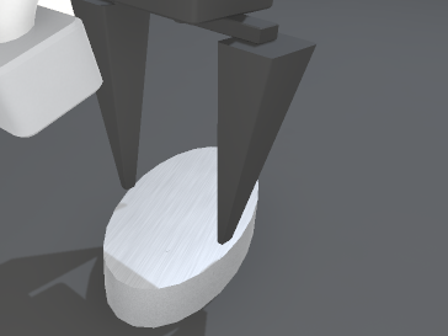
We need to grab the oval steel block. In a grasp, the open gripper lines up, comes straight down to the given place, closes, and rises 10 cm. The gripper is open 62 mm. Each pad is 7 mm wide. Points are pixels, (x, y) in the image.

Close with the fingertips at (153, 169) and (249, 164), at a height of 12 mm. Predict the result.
It slips out of the fingers as they lift.
